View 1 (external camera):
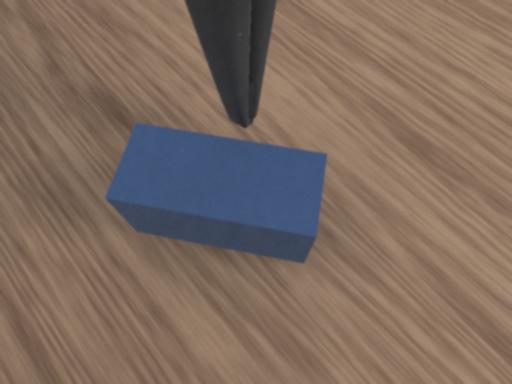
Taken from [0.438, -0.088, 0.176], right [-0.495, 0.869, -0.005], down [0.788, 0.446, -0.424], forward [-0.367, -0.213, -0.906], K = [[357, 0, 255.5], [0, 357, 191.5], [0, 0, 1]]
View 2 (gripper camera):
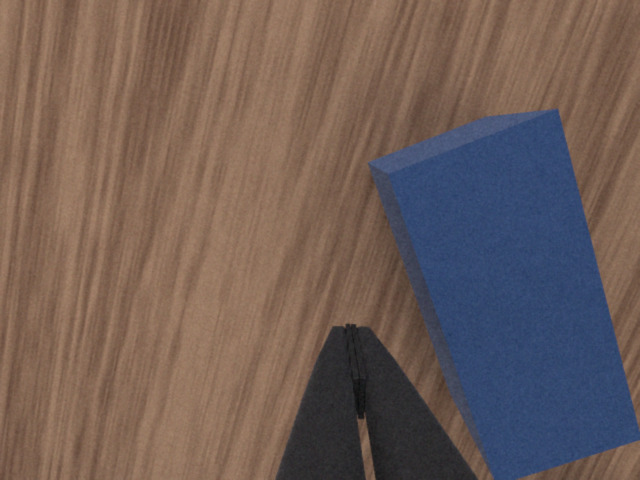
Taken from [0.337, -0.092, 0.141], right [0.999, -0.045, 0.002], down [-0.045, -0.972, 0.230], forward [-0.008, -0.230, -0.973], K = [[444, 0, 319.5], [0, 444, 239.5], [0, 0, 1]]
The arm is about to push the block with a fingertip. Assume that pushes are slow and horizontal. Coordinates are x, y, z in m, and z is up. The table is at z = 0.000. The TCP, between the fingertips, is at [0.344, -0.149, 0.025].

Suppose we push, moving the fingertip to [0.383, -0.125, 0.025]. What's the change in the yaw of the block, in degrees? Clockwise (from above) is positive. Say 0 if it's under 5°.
33

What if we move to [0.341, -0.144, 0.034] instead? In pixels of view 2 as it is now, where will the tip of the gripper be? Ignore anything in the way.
[341, 337]

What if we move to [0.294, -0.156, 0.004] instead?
[196, 338]

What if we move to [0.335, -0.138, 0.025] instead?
[318, 305]

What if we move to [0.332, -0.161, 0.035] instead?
[310, 400]

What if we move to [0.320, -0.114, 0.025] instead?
[256, 221]

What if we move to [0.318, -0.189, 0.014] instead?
[271, 440]
